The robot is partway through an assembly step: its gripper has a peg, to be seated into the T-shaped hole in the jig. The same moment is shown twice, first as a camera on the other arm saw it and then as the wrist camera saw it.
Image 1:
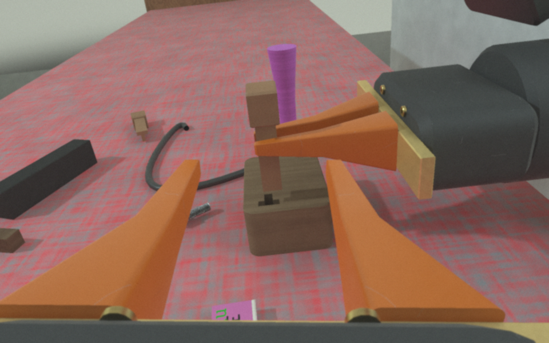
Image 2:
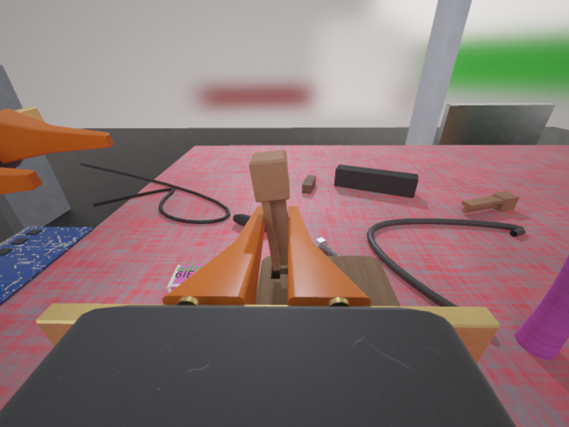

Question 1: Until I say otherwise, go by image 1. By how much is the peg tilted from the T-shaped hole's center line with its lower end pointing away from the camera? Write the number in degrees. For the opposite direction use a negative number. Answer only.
6

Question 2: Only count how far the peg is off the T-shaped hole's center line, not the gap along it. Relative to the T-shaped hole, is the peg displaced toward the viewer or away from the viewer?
Away from the viewer

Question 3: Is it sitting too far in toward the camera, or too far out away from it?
Too far out away from it

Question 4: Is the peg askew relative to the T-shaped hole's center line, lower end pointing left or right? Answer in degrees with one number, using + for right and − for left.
0

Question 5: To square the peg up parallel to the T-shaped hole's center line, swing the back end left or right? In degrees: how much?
0 deg

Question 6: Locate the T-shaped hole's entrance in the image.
[268, 199]

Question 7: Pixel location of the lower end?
[272, 185]

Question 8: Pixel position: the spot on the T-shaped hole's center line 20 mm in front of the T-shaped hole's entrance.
[264, 168]

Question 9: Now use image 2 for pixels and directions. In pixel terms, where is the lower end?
[283, 263]

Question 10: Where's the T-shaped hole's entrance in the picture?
[282, 271]

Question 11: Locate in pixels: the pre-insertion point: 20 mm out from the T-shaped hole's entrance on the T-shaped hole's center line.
[281, 241]

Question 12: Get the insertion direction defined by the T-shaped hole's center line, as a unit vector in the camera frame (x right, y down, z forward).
[0.01, 0.87, 0.49]

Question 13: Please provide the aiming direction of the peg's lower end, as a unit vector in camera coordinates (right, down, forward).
[0.11, 0.86, 0.49]

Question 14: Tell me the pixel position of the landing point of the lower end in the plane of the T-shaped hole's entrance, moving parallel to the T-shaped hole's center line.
[283, 275]

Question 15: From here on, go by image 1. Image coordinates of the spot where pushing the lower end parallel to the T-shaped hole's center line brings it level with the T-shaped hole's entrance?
[273, 197]
